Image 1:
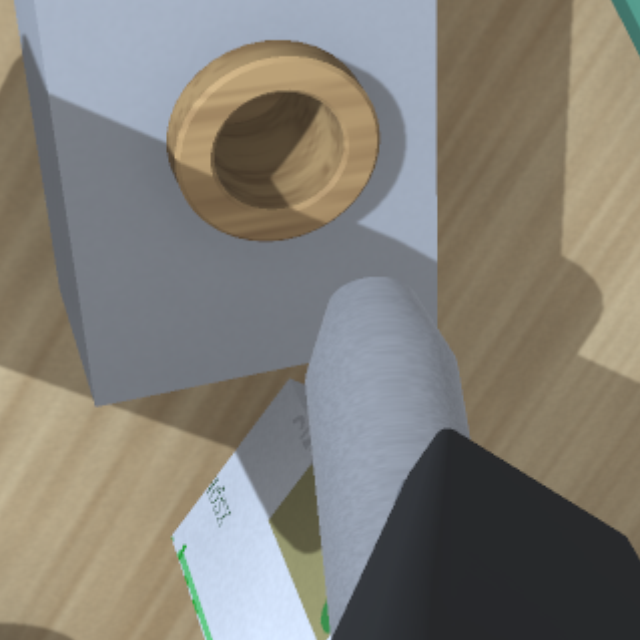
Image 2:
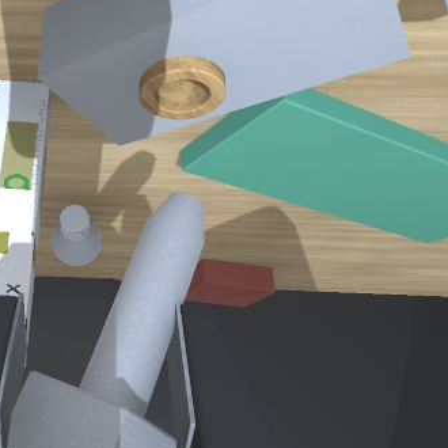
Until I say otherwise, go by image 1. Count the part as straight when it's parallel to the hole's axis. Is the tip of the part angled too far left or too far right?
Too far right

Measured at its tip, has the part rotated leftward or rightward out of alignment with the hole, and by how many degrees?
Rightward, 17°

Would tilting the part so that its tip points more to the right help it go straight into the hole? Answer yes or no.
no

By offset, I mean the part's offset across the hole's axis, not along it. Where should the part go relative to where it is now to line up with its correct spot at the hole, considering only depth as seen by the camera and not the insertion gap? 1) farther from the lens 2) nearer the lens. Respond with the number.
2

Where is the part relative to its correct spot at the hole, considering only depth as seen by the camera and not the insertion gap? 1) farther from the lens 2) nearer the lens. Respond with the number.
1

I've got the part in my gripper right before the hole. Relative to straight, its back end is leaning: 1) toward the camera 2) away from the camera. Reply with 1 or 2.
2

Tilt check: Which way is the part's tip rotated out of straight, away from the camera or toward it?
The tip is rotated 12° toward the camera.
